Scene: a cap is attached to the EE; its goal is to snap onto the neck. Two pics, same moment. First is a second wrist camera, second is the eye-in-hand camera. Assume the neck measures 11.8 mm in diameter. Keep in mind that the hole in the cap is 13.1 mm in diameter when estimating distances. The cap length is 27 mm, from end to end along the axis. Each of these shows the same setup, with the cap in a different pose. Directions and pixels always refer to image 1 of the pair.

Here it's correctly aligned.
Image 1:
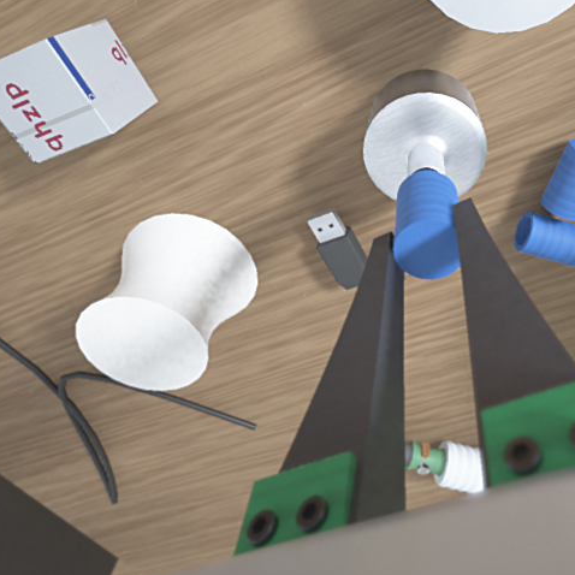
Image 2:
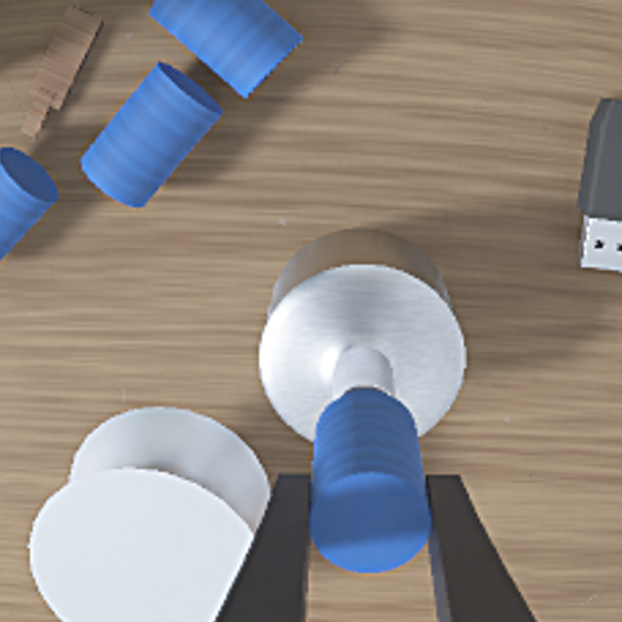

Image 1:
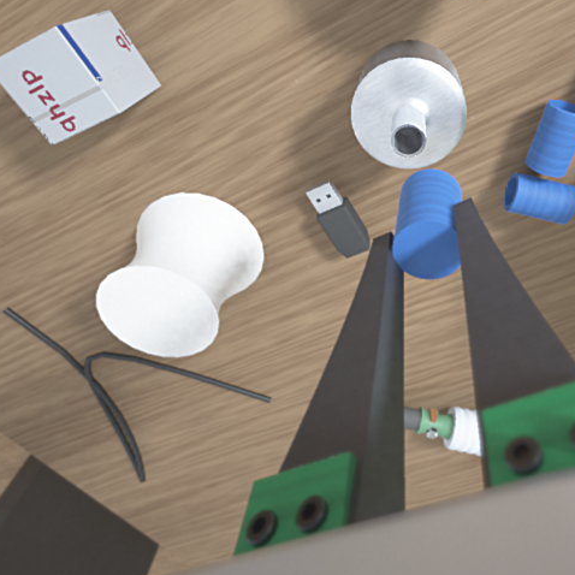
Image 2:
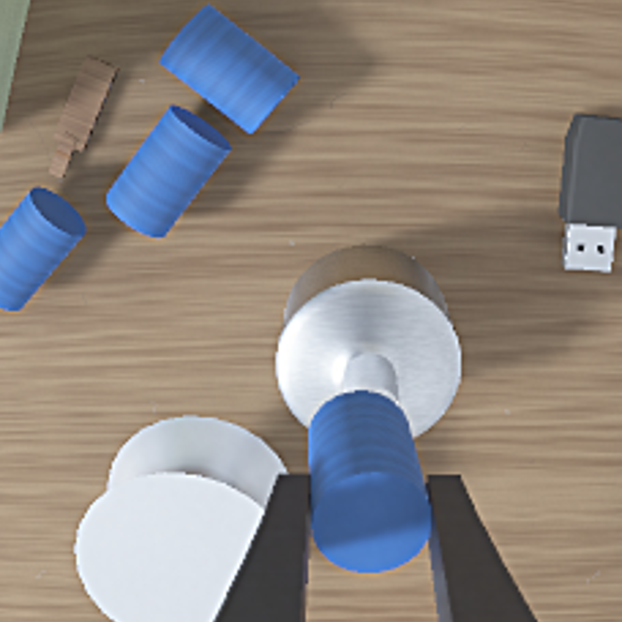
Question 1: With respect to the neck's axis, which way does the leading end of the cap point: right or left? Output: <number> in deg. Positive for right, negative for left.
+3
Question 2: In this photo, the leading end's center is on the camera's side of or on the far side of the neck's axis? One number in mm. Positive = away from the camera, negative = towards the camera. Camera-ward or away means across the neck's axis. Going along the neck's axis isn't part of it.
+7
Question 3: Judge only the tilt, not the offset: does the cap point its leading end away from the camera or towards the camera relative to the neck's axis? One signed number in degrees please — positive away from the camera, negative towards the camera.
-1
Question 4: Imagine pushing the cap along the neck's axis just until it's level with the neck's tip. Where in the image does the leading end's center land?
[428, 158]

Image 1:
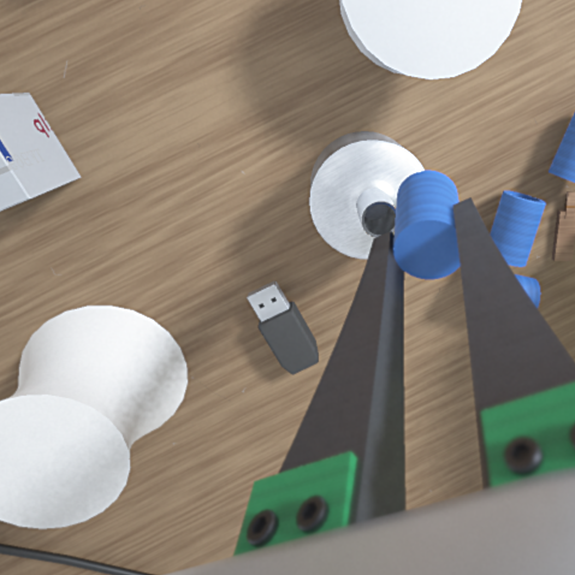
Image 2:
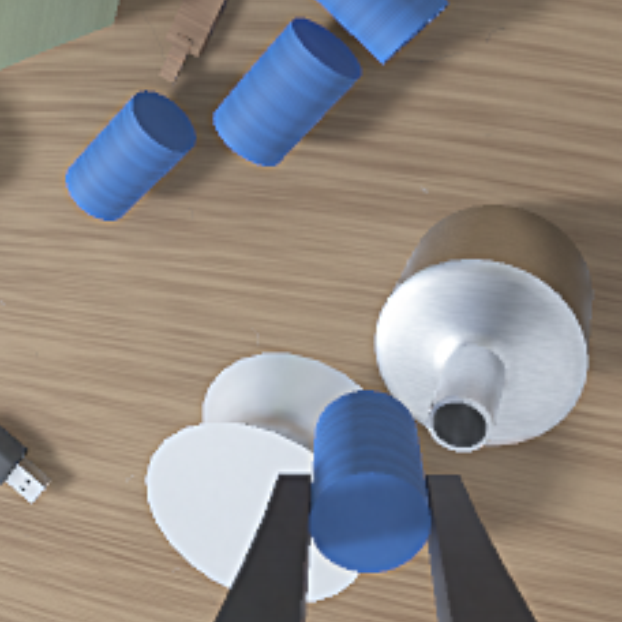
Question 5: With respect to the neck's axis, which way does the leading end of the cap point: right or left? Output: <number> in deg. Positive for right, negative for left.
+10
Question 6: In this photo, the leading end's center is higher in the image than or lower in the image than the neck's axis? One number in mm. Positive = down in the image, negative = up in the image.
-8
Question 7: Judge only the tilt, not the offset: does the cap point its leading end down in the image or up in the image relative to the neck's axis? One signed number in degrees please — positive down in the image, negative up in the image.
-15
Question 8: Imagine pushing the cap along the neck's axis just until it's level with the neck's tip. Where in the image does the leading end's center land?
[422, 192]

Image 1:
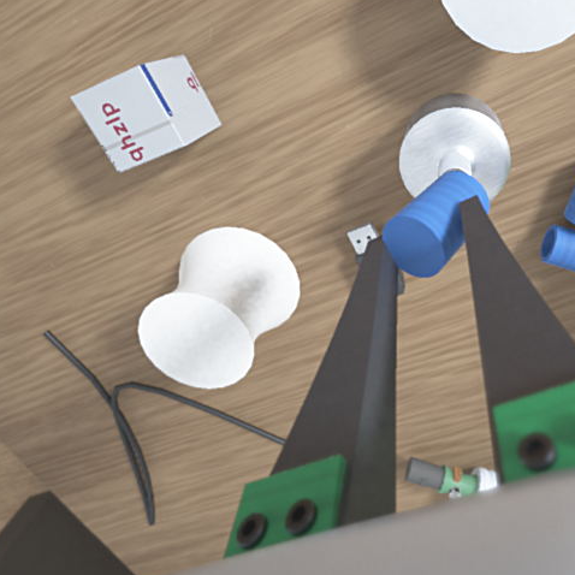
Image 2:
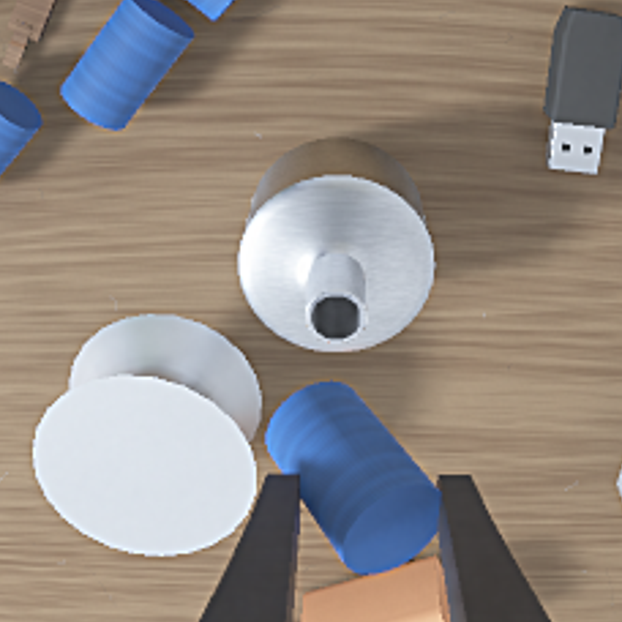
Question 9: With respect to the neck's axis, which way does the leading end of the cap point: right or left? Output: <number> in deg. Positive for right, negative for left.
+28
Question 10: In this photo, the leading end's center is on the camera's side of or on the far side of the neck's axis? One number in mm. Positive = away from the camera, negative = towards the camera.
-6
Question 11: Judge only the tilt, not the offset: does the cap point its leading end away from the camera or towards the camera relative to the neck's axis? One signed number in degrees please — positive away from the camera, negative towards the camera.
-6
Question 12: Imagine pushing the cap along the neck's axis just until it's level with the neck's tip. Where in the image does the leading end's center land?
[459, 167]
